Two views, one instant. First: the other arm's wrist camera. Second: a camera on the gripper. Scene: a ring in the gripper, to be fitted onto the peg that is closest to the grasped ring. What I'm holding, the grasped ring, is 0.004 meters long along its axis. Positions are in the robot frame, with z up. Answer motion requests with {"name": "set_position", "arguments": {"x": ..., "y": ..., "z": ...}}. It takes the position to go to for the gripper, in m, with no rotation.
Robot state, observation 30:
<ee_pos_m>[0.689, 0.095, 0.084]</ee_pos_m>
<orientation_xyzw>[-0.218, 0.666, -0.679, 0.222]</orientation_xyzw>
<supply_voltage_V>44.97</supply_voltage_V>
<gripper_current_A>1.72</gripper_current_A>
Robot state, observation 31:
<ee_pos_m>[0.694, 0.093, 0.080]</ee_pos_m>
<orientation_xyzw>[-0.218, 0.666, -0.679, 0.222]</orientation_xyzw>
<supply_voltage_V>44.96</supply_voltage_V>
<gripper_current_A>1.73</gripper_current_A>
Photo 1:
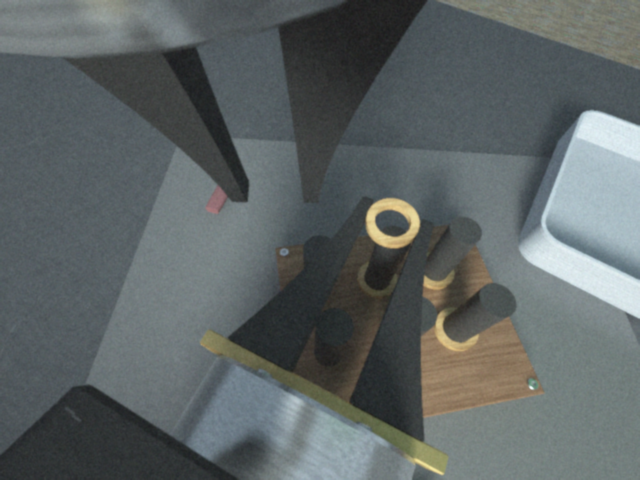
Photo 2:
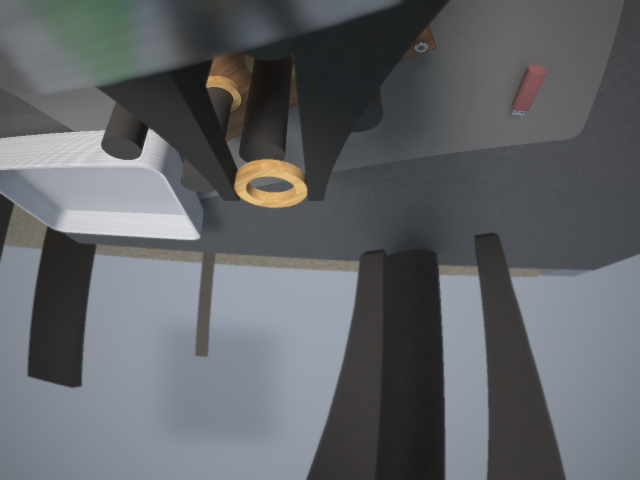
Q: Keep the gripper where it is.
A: {"name": "set_position", "arguments": {"x": 0.694, "y": 0.093, "z": 0.080}}

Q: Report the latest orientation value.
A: [-0.218, 0.666, -0.679, 0.222]

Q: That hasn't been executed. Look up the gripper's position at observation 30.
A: [0.689, 0.095, 0.084]

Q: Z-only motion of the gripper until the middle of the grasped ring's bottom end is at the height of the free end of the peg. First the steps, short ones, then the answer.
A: Now at [0.694, 0.093, 0.080]
Move by [0.000, 0.000, -0.010]
x: 0.694 + 0.000 = 0.694
y: 0.093 + 0.000 = 0.093
z: 0.080 - 0.010 = 0.070
So: {"name": "set_position", "arguments": {"x": 0.694, "y": 0.093, "z": 0.070}}
